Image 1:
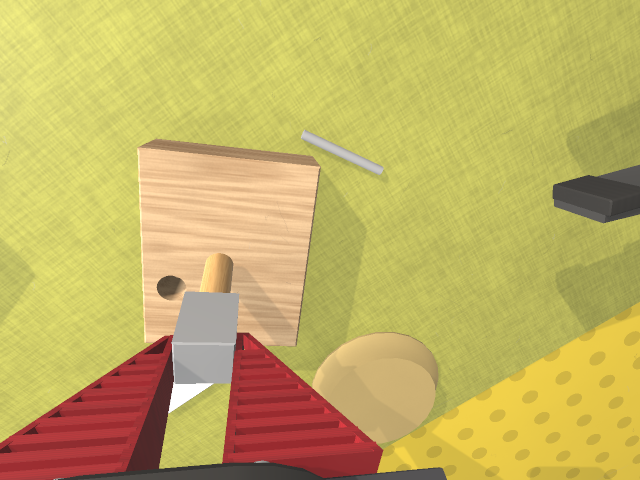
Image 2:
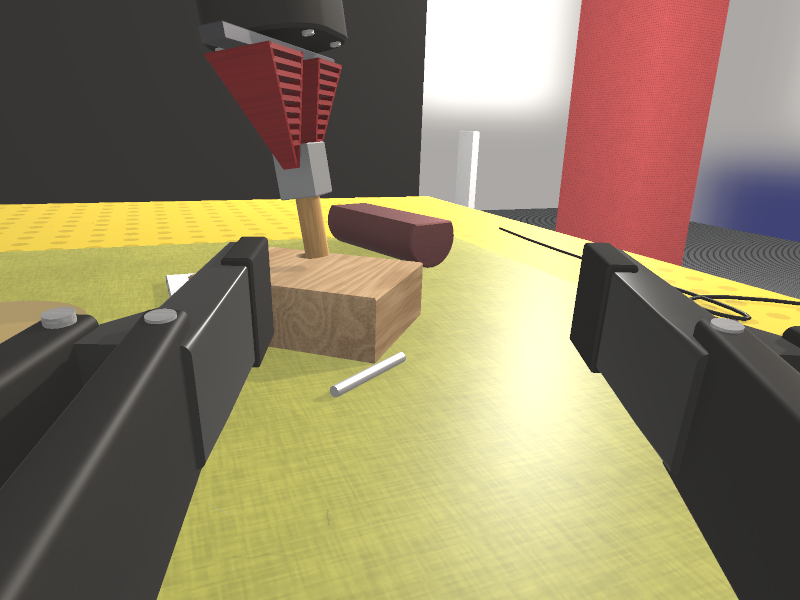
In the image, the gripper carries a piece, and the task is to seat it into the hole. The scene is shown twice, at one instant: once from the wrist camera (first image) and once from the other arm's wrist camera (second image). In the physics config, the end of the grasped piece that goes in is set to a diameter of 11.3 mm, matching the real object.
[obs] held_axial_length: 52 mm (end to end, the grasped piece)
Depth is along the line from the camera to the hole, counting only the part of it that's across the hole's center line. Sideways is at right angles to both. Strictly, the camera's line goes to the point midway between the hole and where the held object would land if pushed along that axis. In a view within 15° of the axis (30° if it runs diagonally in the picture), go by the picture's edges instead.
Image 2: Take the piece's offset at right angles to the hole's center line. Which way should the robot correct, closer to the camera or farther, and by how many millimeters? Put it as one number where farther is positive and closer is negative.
+25.1 mm
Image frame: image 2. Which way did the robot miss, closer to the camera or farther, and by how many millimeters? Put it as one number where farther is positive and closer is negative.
-25.1 mm
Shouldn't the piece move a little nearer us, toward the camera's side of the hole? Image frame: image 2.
No
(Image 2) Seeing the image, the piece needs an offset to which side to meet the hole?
The left
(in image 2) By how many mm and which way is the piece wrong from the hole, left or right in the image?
5.0 mm right
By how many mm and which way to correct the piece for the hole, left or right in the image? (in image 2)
5.0 mm left
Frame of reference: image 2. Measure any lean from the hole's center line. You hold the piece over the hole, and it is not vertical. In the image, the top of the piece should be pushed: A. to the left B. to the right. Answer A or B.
B
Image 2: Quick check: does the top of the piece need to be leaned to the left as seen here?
No.
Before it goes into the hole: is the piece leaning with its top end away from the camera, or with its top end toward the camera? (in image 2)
away
